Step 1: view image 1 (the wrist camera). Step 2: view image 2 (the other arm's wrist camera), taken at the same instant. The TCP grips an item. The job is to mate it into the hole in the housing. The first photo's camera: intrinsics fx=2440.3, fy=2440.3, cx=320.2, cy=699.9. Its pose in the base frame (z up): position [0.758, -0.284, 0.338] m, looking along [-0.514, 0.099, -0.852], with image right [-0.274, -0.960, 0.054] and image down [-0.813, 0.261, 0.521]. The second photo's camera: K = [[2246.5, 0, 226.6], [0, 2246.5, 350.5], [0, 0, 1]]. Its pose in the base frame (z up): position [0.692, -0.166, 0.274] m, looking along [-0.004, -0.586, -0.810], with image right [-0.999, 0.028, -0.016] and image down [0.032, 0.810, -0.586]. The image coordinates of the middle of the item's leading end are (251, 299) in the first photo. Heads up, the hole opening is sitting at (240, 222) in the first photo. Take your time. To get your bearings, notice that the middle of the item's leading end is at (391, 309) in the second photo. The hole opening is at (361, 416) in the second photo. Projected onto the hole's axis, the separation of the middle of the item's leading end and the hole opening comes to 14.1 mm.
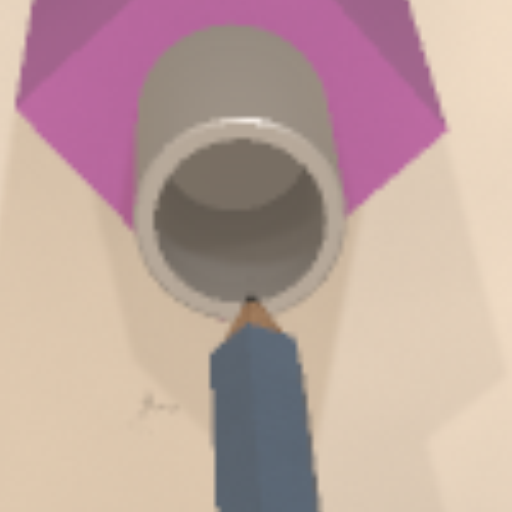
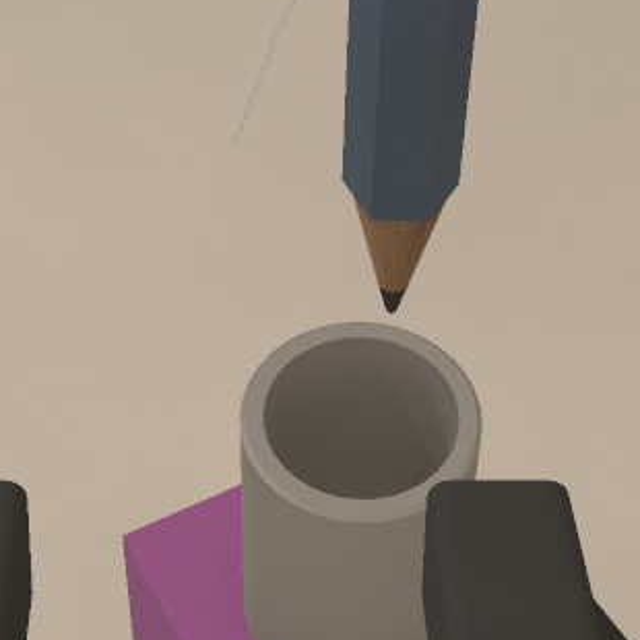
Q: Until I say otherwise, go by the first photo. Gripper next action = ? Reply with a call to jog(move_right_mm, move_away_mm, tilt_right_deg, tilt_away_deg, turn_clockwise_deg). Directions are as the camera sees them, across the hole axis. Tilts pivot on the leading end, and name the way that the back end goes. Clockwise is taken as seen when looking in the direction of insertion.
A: jog(-0.5, -1.8, 0, 0, 0)
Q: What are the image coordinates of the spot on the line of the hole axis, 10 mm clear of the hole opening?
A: (243, 263)
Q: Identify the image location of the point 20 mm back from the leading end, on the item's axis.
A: (259, 394)
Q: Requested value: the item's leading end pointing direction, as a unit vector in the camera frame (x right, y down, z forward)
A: [-0.06, -0.52, 0.85]
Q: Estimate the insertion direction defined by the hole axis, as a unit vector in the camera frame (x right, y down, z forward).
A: [-0.05, -0.52, 0.85]
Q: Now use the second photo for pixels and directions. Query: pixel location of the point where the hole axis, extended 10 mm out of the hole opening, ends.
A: (365, 343)
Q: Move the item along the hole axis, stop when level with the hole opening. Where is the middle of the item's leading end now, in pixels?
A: (383, 414)
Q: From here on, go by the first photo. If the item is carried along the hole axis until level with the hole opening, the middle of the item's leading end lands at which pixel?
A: (247, 240)
